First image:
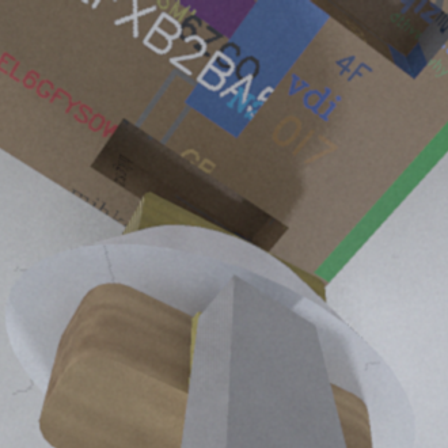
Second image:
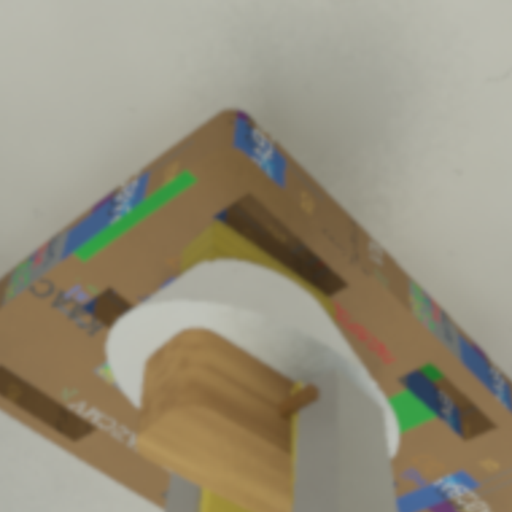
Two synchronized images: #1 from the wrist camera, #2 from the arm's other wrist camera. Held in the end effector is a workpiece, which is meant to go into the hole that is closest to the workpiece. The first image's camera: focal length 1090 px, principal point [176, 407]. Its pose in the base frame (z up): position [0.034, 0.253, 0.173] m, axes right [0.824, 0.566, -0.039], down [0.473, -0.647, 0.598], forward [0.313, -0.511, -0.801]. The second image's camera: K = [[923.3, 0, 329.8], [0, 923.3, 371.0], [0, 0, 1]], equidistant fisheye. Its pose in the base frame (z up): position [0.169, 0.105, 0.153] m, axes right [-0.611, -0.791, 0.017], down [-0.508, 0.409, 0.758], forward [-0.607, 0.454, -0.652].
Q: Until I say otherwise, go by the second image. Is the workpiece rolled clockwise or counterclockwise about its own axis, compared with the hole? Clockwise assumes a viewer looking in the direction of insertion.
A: Counterclockwise

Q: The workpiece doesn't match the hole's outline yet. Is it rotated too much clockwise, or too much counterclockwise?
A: It's rotated too much counterclockwise.

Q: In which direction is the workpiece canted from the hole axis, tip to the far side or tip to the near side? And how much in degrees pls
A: Far side, 1 degree

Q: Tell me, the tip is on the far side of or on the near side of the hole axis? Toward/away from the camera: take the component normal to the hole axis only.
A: Near side

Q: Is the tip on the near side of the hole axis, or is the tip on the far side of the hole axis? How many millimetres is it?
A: Near side, 5.2 mm

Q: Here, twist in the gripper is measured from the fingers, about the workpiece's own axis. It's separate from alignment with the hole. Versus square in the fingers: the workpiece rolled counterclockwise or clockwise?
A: Counterclockwise

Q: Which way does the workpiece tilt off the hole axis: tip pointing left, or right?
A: Left

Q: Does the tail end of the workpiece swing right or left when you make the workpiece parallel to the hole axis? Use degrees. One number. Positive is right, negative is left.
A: -2
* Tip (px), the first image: [223, 257]
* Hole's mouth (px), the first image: [191, 197]
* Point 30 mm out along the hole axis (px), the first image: [184, 294]
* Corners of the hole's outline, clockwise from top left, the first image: [123, 117], [289, 227], [252, 270], [89, 166]
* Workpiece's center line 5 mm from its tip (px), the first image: [222, 274]
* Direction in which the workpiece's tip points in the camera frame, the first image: [0.06, -0.62, 0.78]
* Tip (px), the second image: [261, 273]
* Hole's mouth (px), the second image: [283, 252]
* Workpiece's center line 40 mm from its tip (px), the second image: [260, 440]
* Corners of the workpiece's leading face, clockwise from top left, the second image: [187, 245], [217, 219], [331, 299], [300, 322]
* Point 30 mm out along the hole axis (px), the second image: [280, 363]
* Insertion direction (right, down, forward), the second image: [-0.02, -0.76, 0.65]
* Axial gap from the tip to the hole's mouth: 11.9 mm
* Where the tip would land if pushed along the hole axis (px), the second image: [263, 232]
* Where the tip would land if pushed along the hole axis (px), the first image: [223, 221]

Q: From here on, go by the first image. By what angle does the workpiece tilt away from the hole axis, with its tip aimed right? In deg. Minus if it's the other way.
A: 1

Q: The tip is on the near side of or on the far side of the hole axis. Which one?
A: Far side
